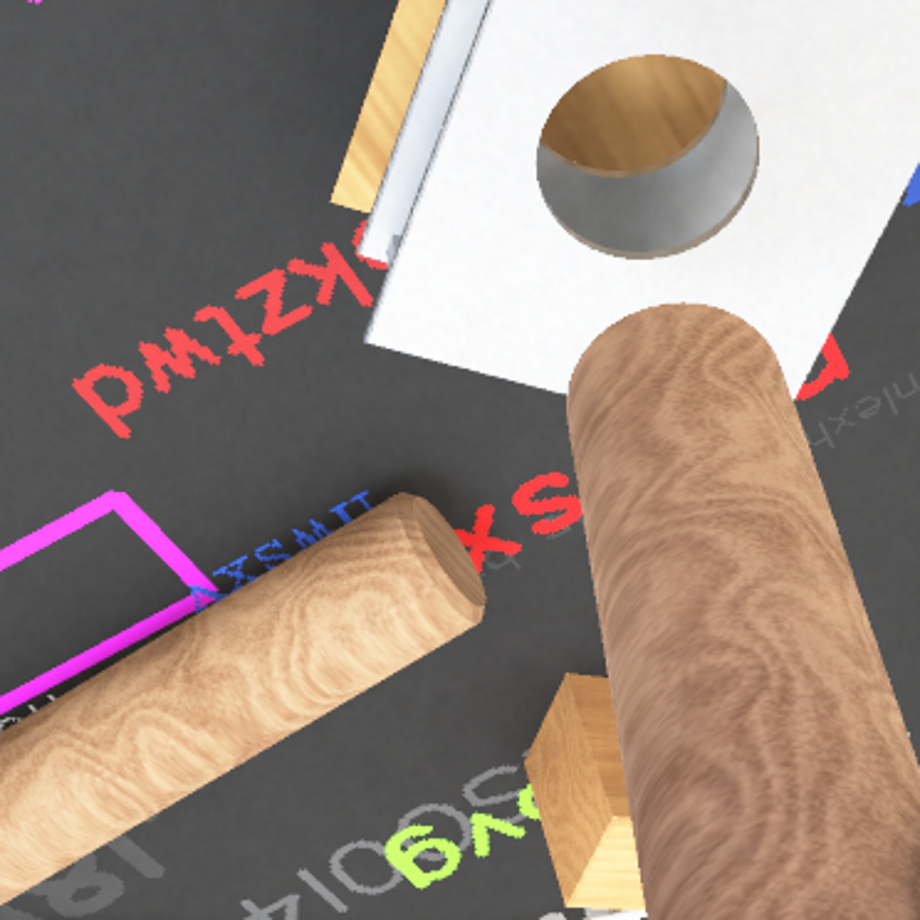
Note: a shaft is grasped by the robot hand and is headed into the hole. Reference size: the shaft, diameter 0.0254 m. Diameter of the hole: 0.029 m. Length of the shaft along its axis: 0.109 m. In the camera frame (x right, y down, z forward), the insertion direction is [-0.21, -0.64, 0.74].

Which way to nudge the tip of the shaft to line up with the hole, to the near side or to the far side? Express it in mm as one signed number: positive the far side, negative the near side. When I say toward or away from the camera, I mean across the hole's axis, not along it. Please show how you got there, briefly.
Tip at x=674, y=392, hole at x=649, y=161
Gap along the axis ≈ 39.2 mm
Pushed straight in, it lands at x=625, y=224
Its miss has a component of 53.6 px to the far side
Scale that way ≈ 6.86 px/mm
Offset = 53.6 / 6.86 = 7.8 mm
So: -7.8
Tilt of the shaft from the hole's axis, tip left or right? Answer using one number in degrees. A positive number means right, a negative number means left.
1
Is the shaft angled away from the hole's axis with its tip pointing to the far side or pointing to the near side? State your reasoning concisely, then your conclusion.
If it were straight, the shaft would be seen about 36° from end-on
It's seen about 31° from end-on
Its back end leans 36 - 31 = 5° to the near side, so its tip points to the far side
So: far side
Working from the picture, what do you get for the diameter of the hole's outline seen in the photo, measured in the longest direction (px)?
226 px
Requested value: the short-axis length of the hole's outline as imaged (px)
202 px
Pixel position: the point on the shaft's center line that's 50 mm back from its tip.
x=740, y=655
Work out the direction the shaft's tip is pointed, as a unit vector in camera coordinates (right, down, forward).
[-0.17, -0.59, 0.79]
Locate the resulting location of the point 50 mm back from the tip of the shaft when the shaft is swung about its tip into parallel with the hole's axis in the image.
x=758, y=683
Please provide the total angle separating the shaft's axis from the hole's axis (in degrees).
5°
